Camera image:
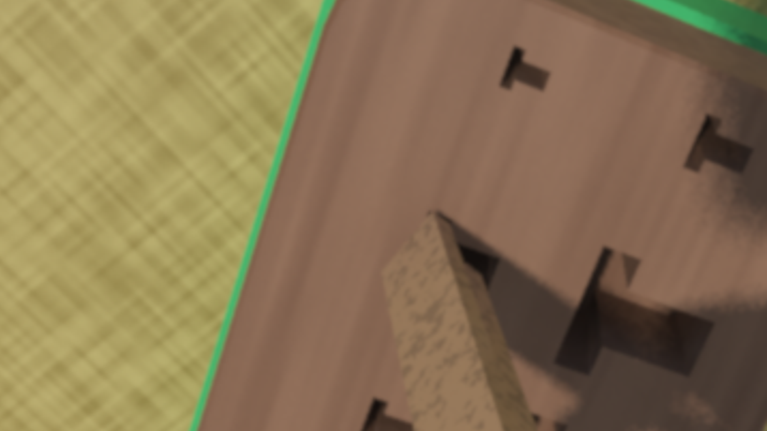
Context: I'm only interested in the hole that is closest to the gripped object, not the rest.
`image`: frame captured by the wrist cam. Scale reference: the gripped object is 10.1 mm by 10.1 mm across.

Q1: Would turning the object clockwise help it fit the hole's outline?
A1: No.
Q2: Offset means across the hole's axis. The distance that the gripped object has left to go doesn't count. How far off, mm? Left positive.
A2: 2 mm
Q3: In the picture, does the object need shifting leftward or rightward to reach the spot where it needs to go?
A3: It needs shifting rightward.
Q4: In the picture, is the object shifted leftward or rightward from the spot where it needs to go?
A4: It's shifted leftward.
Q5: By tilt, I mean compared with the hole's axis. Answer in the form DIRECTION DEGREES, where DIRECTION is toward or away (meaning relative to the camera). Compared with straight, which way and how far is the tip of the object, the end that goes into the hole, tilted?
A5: away 2
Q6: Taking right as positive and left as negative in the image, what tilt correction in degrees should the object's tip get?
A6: 9°
